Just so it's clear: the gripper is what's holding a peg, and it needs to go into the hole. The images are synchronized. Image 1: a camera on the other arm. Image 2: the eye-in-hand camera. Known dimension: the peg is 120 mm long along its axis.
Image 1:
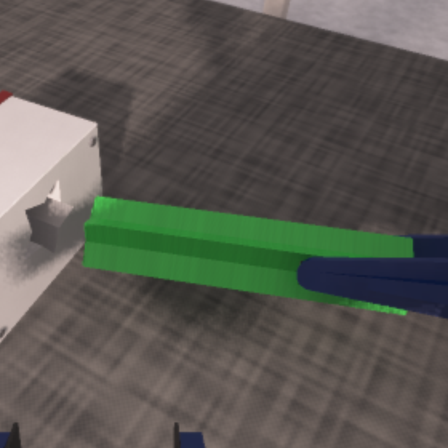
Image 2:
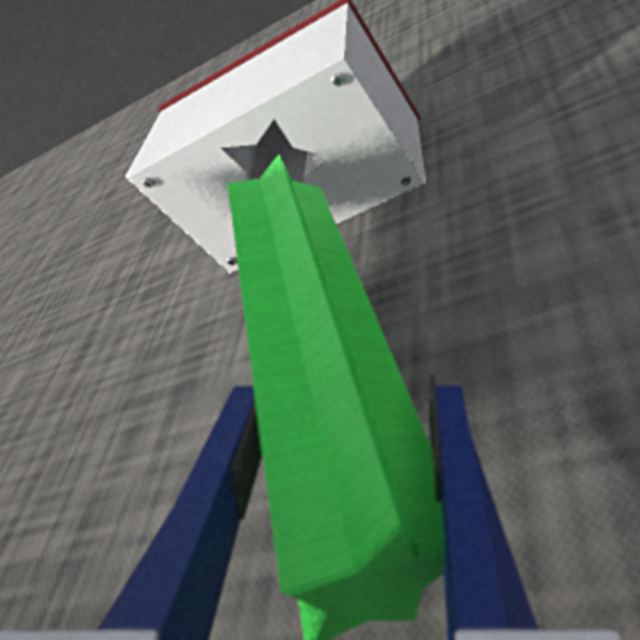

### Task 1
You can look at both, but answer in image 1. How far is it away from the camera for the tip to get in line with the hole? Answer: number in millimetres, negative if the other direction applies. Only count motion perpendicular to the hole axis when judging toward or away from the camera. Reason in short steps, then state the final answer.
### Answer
Image 1: tip at (90, 234), hole at (47, 222)
Image 2: tip at (273, 197), hole at (274, 166)
Let g be the gap along the axis, d the offset away from image 1's camera, and s the offset downward in image 1
s ≈ -1.9 mm
In image 1 it looks 17.1 mm out along the axis: 0.87 g + 0.5 d = 17.1
In image 2 it looks 1.5 mm across the axis (right is positive): 1.0 d - 0.09 s = 1.5
Solving: g = 18.9 mm, d = 1.3 mm
Answer: -1.3

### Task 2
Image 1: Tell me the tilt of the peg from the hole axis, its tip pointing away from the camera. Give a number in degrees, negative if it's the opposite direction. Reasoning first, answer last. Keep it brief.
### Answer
If it were straight, the peg would be seen about 65° from end-on
It's seen about 76° from end-on
Its rear end leans 76 - 65 = 11° away from the camera, so its tip points towards the camera
Answer: -11

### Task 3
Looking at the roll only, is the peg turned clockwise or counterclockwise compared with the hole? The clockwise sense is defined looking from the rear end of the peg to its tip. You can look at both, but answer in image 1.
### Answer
clockwise

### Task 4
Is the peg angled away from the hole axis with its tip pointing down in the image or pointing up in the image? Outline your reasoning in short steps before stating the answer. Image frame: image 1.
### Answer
Tip at (90, 234)
50 mm back along its center line: (216, 252)
If it were straight, that would be at (206, 279)
The difference has a component of 30.5 px up in the image
At about 2.67 px/mm, that's 30.5 / 2.67 = 11.4 mm
Its rear end leans asin(11.4 / 50) = 13° that way, so its tip points down in the image
Answer: down
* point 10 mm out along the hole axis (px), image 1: (68, 230)
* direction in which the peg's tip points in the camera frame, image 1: [-0.98, -0.15, 0.12]
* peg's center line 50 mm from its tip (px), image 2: (299, 294)
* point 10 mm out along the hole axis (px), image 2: (271, 184)
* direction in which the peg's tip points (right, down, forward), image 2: [-0.31, -0.50, 0.81]
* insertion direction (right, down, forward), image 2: [-0.05, -0.65, 0.76]
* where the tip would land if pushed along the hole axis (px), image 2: (280, 163)
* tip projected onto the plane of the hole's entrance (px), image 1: (51, 218)

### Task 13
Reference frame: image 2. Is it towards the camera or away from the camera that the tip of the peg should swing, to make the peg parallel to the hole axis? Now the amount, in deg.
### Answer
towards, 12°

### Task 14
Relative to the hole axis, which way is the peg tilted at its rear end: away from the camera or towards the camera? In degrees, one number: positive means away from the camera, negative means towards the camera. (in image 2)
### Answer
-12
